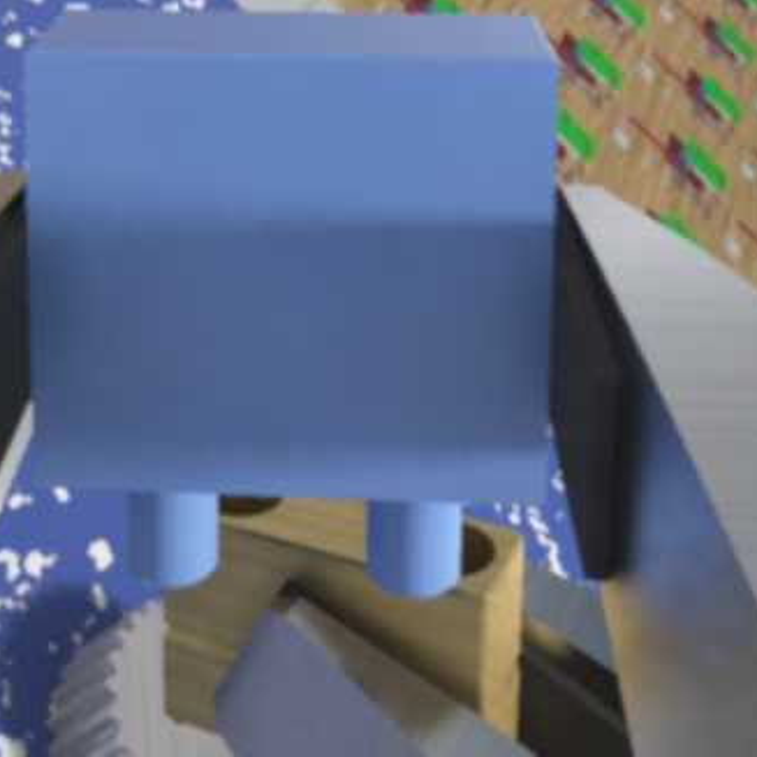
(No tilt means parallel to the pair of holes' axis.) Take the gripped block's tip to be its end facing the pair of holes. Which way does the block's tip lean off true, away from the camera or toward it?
Toward

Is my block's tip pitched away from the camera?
No.

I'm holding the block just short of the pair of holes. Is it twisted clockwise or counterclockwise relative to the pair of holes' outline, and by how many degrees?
Counterclockwise, 22 degrees.

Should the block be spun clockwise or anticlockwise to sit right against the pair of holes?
clockwise

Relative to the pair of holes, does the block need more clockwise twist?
Yes.

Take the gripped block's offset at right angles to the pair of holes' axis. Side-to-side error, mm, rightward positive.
-4.4 mm

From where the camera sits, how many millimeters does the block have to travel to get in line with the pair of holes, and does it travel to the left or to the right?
4.4 mm, to the right

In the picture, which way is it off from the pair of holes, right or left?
left

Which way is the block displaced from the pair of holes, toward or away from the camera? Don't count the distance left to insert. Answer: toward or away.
toward

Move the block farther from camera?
Yes
